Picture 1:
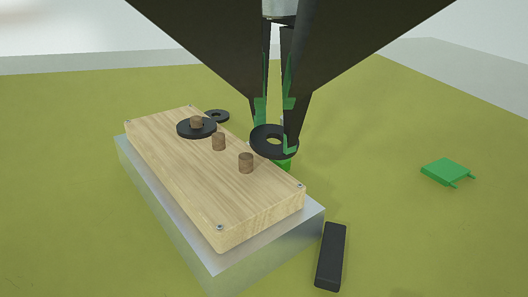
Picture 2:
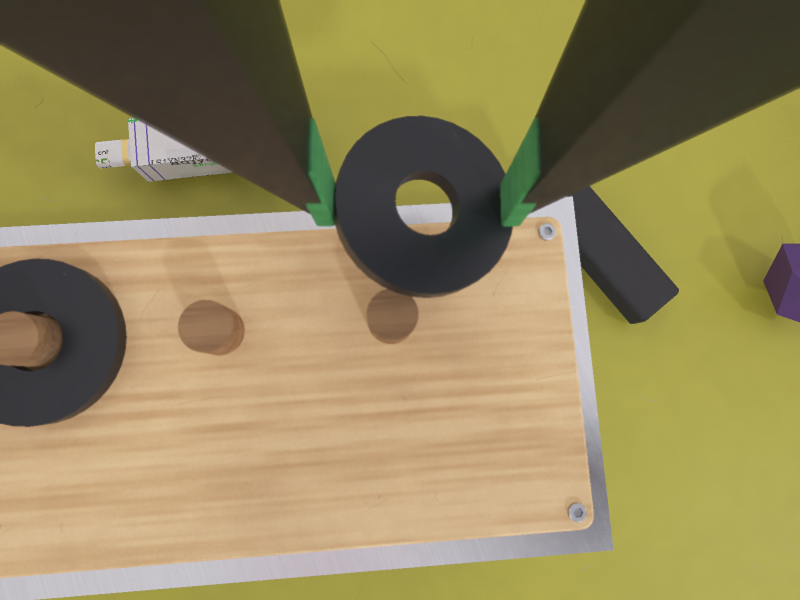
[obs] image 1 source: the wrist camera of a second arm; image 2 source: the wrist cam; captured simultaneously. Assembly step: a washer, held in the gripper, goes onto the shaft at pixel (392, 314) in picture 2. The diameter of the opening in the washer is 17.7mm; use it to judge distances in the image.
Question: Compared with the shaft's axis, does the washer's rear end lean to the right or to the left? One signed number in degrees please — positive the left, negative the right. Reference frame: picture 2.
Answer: -11
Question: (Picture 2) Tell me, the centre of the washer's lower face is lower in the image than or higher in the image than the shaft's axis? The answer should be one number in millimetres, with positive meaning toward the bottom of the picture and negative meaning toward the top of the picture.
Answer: -28
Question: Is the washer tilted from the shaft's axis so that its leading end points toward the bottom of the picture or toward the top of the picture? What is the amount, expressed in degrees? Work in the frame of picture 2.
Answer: down, 1°
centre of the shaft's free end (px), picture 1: (245, 156)
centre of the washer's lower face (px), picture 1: (273, 143)
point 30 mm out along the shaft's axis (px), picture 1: (245, 129)
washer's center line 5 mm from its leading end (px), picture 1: (274, 139)
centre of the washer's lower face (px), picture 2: (421, 210)
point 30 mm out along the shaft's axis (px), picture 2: (396, 298)
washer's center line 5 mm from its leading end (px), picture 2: (426, 204)
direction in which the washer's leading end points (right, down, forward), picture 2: [-0.23, 0.17, 0.96]
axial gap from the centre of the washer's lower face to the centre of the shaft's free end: 9 mm
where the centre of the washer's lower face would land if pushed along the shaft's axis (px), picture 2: (419, 220)
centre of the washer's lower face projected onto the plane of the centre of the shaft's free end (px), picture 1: (273, 151)
